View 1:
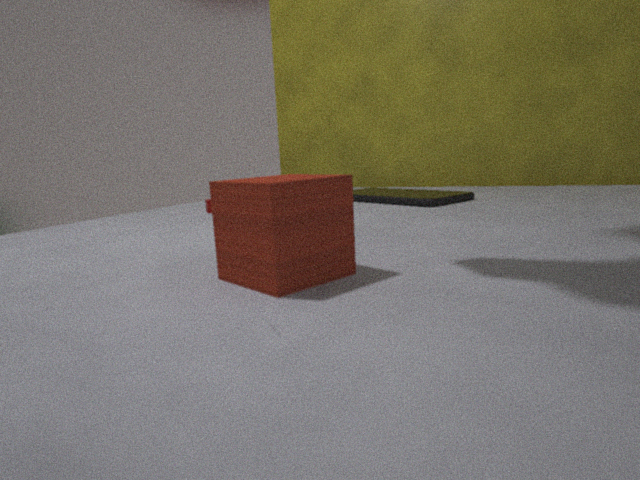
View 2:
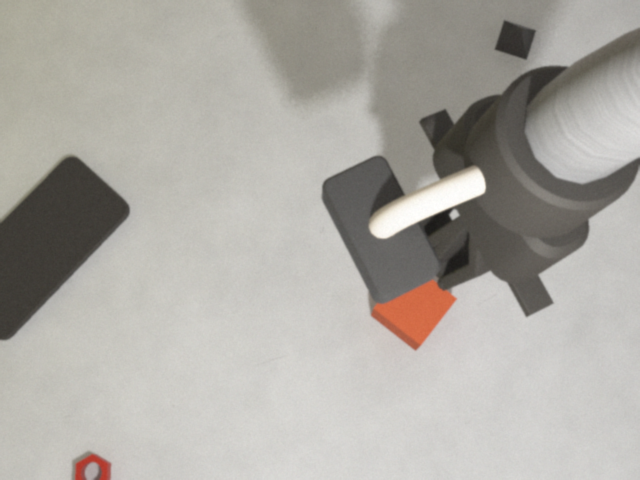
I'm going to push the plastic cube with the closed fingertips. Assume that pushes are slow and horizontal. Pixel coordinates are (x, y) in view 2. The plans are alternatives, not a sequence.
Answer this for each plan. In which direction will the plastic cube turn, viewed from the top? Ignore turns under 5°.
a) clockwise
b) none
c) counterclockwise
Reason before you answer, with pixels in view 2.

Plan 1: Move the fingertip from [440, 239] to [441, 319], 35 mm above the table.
Center of mass: [412, 307]
Looking along the push, its line passes 22 mm left of the center of mass.
Pushing on the left turns it clockwise.
Answer: a

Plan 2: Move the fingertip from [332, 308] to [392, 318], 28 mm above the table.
Center of mass: [412, 307]
Looking along the push, its line passes 12 mm right of the center of mass.
Pushing on the right turns it counterclockwise.
Answer: c

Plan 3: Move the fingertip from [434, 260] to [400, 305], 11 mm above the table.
Center of mass: [412, 307]
Looking along the push, its line passes 9 mm right of the center of mass.
Pushing on the right turns it counterclockwise.
Answer: c
